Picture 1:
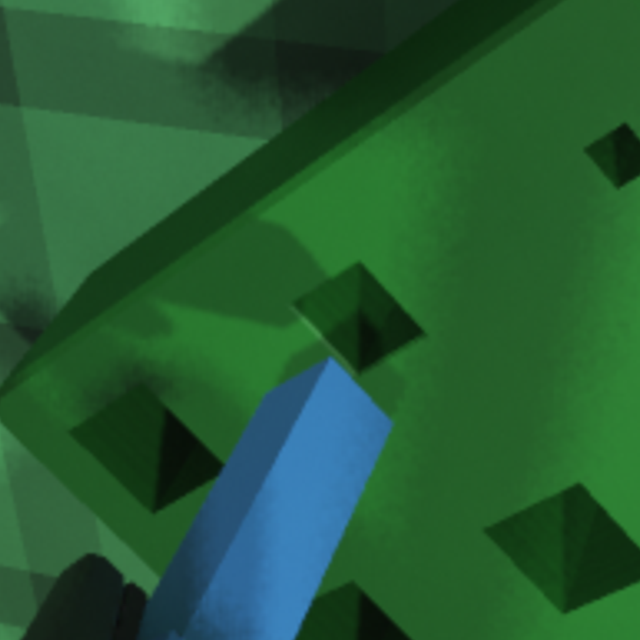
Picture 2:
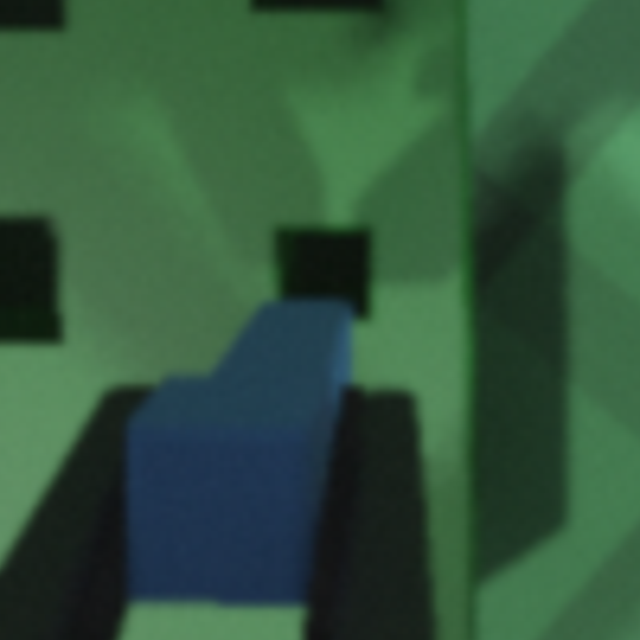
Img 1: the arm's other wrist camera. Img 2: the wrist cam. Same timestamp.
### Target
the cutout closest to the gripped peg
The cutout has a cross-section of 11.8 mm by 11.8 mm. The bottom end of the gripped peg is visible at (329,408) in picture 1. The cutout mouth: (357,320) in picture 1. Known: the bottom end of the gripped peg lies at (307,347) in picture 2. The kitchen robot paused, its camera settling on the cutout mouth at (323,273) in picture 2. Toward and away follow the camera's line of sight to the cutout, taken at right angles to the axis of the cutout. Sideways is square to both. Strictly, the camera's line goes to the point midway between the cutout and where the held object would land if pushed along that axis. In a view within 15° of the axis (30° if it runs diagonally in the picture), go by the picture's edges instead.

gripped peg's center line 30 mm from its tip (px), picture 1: (228,605)
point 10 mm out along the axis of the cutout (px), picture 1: (329,370)
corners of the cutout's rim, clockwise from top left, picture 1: (291,306), (358,262), (424,334), (356,374)
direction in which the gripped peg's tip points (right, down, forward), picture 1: [0.27, -0.58, 0.77]
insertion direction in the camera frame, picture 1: [0.28, -0.57, 0.77]
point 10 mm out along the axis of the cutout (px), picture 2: (316,289)
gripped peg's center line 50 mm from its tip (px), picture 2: (238,479)
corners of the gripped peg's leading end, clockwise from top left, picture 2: (262,301), (353,302), (352,392), (261,391)
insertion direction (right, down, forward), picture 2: [-0.02, -0.06, 1.00]
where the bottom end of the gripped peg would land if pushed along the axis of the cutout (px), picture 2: (323,310)
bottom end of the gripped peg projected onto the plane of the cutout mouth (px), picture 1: (385,304)

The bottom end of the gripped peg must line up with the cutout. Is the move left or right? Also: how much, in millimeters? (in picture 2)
0 mm

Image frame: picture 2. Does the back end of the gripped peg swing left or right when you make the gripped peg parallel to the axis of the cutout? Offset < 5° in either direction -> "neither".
neither

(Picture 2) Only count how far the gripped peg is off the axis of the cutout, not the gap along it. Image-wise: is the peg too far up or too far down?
Too far down

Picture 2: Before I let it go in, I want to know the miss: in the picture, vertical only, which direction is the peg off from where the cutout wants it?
Down

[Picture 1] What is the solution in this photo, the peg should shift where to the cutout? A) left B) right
A

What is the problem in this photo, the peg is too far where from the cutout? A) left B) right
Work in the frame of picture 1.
B
